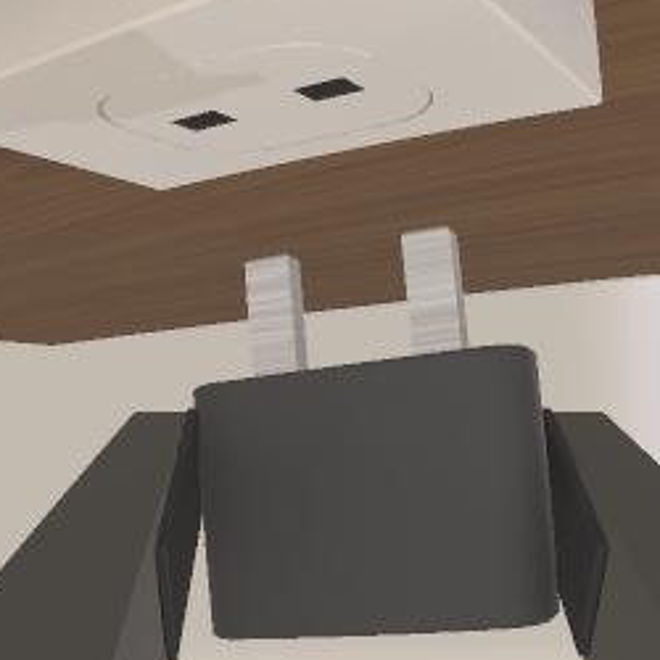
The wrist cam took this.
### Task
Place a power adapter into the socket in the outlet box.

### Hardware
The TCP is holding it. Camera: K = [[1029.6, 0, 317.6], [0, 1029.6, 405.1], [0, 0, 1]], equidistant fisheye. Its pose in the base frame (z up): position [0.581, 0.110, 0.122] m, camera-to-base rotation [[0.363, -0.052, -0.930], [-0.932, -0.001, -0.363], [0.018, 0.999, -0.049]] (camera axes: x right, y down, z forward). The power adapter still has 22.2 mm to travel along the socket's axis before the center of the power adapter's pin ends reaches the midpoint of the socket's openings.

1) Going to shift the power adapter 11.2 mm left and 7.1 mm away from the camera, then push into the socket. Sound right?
No. Tilt the power adapter's rear end 4° left and 2° away from the camera, pivoting on its tip. Twist it 12° counterclockwise, as seen from its rear end. Then make that move, and push it straight in.
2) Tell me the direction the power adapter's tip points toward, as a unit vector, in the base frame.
[-0.06, 0.05, -1.00]
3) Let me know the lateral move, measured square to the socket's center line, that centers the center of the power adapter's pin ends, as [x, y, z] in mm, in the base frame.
[-10.6, 7.9, 0.0]
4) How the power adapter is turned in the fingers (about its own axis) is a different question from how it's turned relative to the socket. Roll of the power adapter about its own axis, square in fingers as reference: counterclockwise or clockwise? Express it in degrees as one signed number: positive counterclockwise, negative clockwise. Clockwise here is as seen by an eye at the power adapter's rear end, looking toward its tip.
22
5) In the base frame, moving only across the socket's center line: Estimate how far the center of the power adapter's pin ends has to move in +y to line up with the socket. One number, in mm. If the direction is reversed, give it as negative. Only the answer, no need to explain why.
7.9
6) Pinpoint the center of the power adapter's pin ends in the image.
(348, 245)
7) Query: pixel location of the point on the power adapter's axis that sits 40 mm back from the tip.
(375, 552)
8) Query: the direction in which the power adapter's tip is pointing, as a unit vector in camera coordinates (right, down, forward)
[-0.09, -0.99, 0.09]
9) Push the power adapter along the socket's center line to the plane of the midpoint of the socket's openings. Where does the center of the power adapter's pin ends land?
(344, 87)
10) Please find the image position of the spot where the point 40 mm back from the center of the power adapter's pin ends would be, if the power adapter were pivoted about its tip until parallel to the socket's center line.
(354, 552)
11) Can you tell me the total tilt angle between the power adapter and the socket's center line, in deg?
5°
